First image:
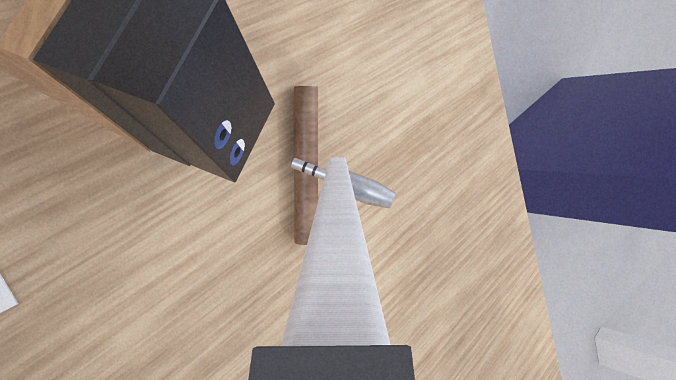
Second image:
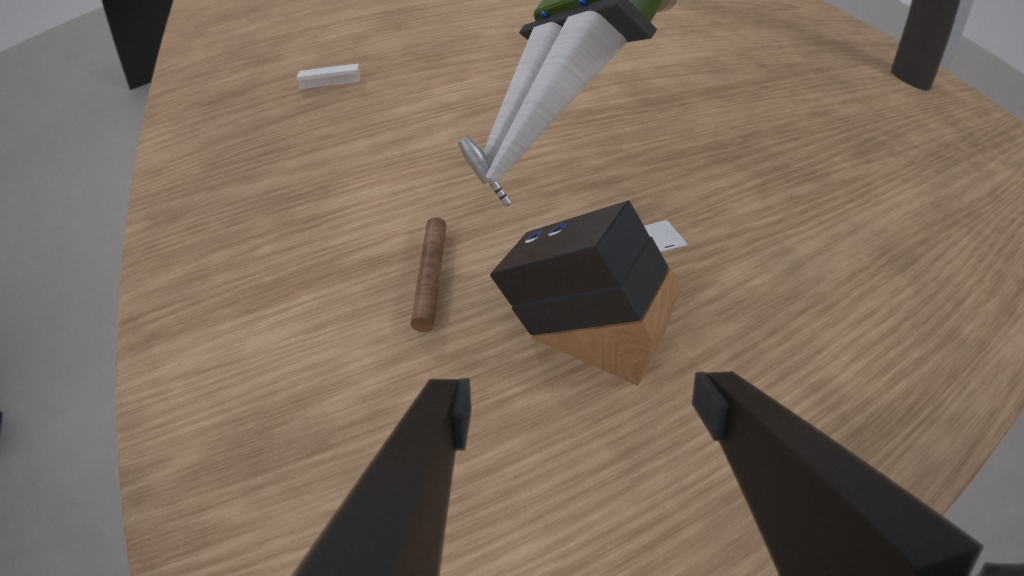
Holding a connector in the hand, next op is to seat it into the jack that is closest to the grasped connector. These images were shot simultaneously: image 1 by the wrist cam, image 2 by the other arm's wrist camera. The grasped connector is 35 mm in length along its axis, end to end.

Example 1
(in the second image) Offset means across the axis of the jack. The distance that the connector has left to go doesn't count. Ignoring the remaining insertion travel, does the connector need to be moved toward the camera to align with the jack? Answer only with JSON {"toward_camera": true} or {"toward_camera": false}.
{"toward_camera": false}

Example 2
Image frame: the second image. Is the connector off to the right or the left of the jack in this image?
The left
